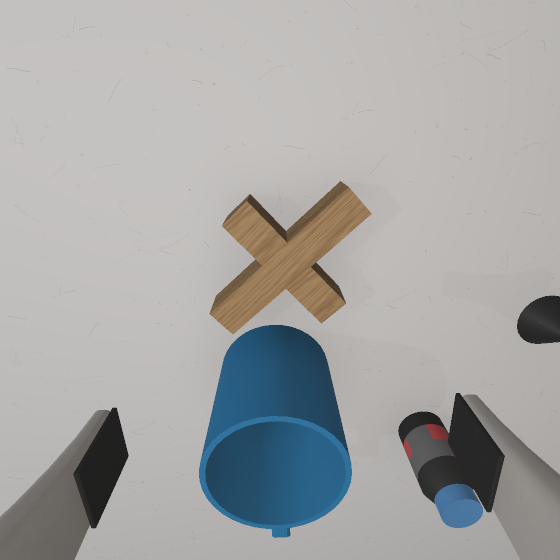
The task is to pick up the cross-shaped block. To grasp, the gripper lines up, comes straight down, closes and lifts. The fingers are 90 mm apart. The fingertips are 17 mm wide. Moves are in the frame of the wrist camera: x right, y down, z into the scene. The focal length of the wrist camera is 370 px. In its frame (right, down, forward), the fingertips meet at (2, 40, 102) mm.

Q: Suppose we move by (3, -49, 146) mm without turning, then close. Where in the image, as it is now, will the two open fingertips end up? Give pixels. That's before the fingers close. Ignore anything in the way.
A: (220, 268) and (355, 263)

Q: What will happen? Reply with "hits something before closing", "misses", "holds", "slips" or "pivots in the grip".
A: holds

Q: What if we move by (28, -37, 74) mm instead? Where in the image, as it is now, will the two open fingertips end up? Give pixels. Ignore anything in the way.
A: (247, 290) and (436, 282)
